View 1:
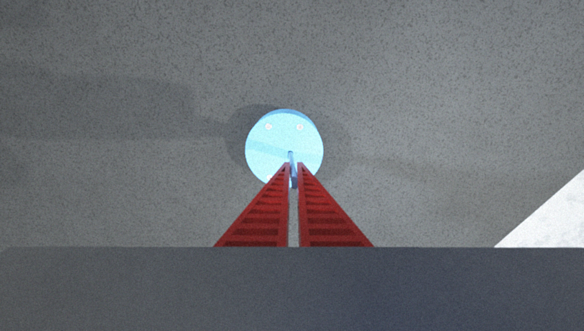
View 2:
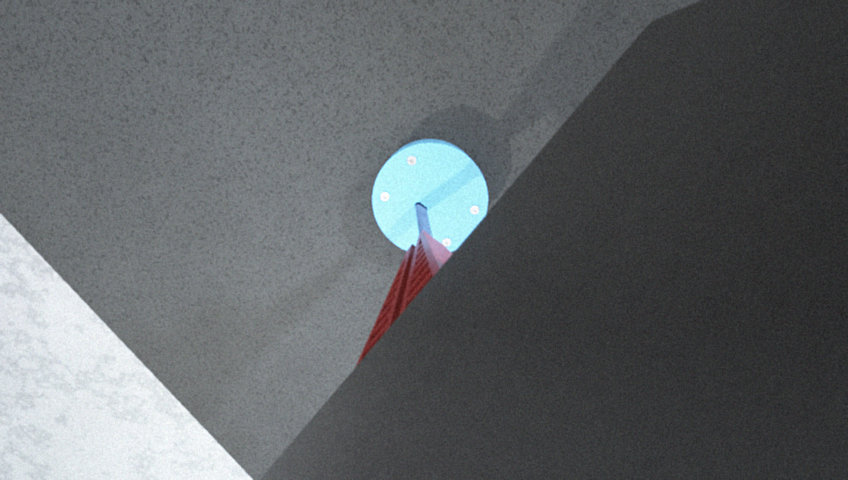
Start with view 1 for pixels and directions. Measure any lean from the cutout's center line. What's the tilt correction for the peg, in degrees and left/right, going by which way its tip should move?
2.2° right
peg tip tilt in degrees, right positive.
-2.2
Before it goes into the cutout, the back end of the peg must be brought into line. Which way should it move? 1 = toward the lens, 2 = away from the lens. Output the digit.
2
